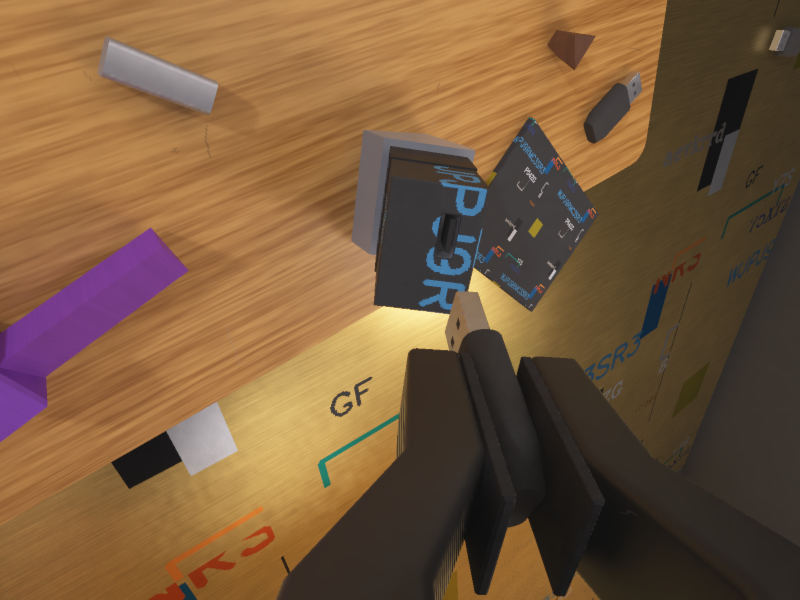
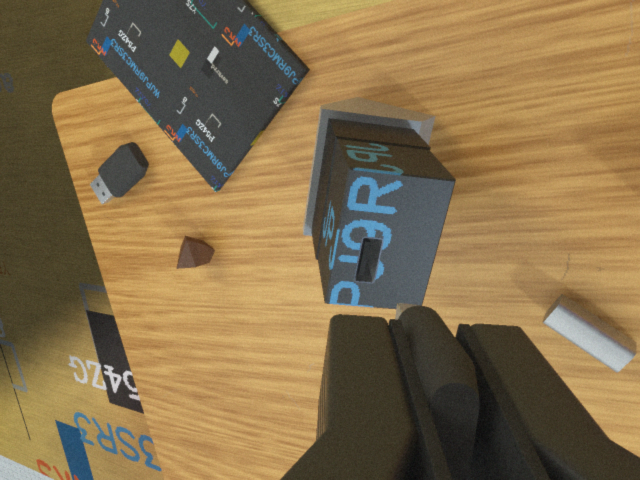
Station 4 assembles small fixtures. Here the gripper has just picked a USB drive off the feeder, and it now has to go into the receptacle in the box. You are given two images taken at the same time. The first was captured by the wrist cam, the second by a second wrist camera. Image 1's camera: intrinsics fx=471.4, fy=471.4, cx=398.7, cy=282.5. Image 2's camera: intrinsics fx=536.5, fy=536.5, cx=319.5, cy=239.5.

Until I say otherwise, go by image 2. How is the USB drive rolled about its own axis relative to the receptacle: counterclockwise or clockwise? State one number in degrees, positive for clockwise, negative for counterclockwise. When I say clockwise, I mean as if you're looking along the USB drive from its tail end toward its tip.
-2

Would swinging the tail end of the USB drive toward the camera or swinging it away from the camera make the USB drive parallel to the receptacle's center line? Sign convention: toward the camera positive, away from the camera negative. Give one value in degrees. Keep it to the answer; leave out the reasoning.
-19

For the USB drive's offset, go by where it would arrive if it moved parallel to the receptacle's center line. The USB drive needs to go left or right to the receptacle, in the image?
Left

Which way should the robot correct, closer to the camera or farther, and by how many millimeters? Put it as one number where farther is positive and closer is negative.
+3.0 mm

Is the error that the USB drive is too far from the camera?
No
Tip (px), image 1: (460, 312)
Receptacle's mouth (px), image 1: (447, 236)
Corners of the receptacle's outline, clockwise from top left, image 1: (442, 213), (460, 216), (451, 259), (434, 256)
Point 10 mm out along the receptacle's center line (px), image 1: (451, 249)
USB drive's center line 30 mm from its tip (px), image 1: (499, 450)
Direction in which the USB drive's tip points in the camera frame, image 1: [-0.11, -0.68, 0.73]
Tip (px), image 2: (404, 334)
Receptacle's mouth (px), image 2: (368, 260)
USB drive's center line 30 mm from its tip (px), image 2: (435, 403)
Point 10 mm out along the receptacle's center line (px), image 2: (375, 280)
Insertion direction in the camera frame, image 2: [-0.08, -0.44, 0.89]
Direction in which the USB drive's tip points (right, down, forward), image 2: [0.02, -0.14, 0.99]
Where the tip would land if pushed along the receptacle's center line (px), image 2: (373, 247)
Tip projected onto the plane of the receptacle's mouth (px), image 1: (442, 249)

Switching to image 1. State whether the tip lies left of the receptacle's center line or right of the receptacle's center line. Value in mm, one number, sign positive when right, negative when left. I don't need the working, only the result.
-2.1

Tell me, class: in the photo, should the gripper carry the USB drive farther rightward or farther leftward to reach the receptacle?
It should carry it farther rightward.
